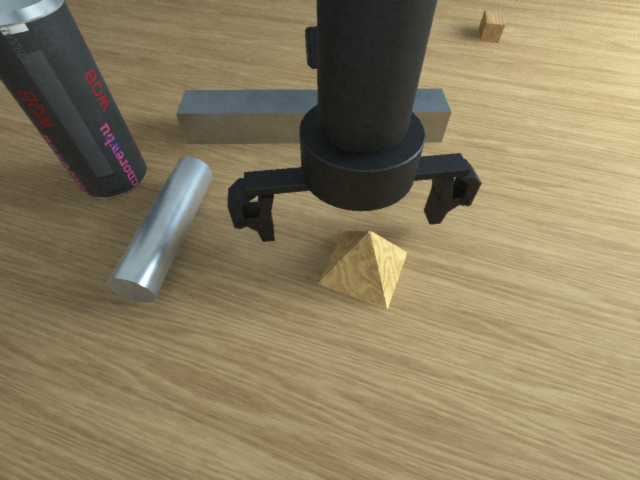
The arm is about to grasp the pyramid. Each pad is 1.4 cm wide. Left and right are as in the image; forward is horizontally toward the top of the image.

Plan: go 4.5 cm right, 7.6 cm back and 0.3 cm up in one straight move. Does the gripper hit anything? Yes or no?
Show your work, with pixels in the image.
Path of the gripper's tip: [351, 224] to [438, 324]
Height above the table: 1.4 cm to 1.7 cm
Nothing is in the way.
Answer: No
